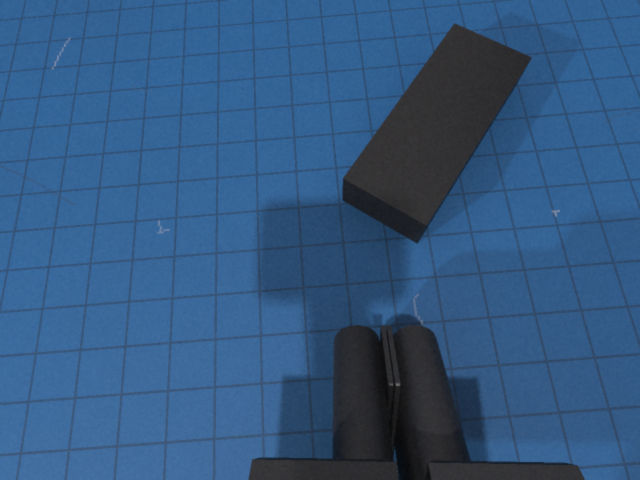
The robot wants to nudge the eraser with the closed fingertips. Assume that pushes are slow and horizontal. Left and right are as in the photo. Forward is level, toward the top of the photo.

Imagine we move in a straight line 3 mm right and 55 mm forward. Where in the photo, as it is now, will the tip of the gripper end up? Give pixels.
[383, 152]

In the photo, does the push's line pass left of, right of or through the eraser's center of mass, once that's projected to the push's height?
Left of it

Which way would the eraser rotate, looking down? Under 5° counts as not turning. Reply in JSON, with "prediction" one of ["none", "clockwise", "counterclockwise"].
{"prediction": "clockwise"}
